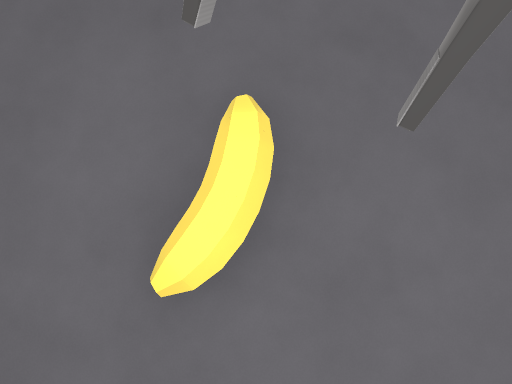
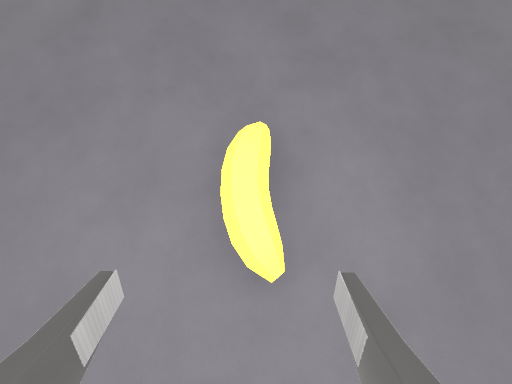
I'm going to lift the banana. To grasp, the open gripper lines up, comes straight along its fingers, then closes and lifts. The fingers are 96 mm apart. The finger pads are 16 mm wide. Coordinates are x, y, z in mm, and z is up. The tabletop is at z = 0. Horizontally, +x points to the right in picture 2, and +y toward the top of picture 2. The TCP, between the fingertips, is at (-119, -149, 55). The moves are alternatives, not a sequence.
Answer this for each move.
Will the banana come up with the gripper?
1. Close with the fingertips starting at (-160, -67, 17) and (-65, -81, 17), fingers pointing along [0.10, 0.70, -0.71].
Yes
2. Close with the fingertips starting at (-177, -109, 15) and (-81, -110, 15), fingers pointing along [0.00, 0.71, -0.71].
Yes
